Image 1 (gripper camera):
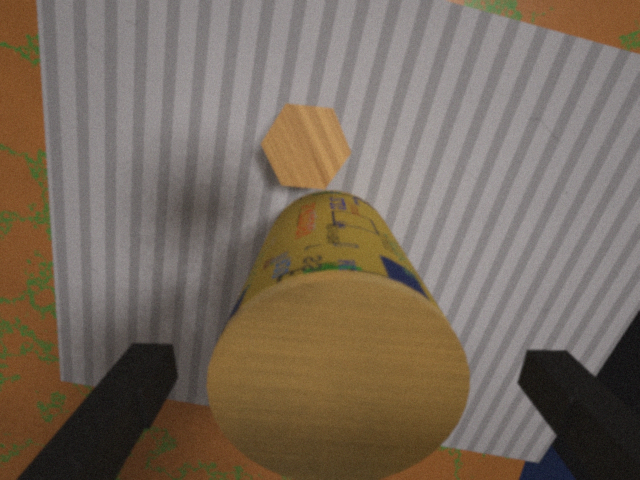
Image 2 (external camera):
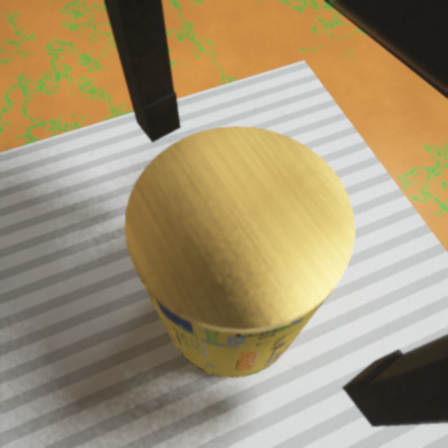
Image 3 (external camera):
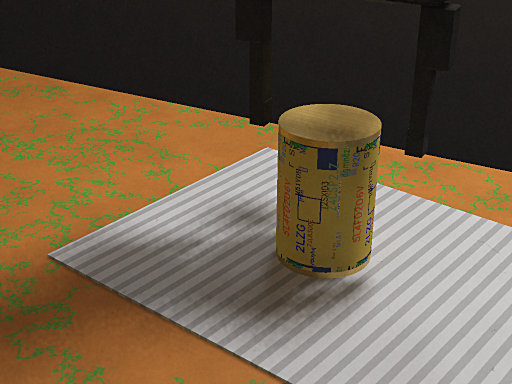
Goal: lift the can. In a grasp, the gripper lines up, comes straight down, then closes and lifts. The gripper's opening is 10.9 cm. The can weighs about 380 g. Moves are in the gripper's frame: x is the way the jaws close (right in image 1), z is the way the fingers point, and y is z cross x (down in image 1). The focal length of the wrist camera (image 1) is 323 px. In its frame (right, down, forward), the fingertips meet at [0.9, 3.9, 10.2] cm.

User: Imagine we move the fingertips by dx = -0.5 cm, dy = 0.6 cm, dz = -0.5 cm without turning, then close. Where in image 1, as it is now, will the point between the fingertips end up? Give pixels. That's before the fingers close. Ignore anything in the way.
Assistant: [334, 390]

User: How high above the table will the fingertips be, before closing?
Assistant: 10.3 cm

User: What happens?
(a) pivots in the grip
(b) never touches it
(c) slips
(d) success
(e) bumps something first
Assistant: d

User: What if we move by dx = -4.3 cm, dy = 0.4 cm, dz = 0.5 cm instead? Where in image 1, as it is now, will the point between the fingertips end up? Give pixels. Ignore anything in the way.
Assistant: [217, 359]

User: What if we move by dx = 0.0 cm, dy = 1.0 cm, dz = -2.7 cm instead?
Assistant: [355, 472]

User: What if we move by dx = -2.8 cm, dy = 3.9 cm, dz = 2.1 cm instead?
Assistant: [272, 402]

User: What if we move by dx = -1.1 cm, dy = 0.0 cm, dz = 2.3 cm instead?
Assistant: [314, 320]

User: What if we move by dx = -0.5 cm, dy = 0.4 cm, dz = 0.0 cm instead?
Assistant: [332, 372]

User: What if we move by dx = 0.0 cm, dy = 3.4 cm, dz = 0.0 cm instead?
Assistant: [344, 441]

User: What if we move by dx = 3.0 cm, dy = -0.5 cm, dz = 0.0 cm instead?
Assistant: [447, 351]

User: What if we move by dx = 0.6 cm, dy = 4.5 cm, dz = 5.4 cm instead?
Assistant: [348, 360]
